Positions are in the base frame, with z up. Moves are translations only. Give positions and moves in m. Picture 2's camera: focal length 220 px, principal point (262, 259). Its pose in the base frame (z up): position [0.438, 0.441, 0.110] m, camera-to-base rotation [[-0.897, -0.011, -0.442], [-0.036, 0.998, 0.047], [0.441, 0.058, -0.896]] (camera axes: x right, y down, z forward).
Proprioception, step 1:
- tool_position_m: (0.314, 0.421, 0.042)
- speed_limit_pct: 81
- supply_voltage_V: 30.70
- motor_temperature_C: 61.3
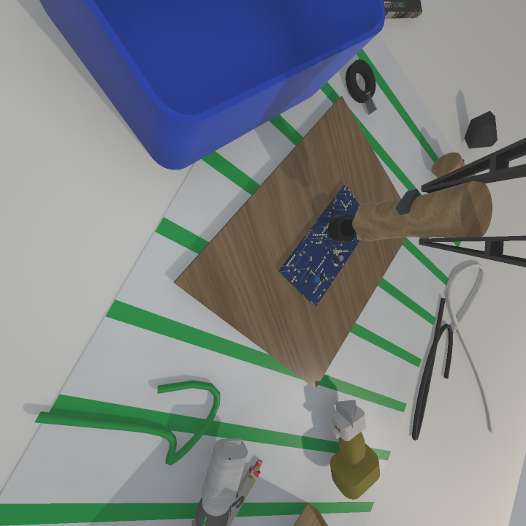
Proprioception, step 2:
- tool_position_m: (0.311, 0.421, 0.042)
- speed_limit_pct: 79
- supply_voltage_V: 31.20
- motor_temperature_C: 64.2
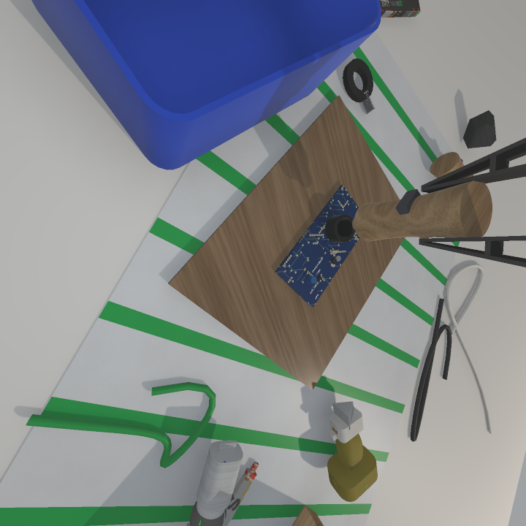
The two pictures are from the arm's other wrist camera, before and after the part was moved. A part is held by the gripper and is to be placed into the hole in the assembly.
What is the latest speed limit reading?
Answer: 79%
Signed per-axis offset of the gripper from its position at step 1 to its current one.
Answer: (-0.003, 0.000, 0.000)
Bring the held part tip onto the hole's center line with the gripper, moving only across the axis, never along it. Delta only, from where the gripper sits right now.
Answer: (-0.001, 0.003, 0.000)
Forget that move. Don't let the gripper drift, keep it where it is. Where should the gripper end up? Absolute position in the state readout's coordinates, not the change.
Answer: (0.311, 0.421, 0.042)
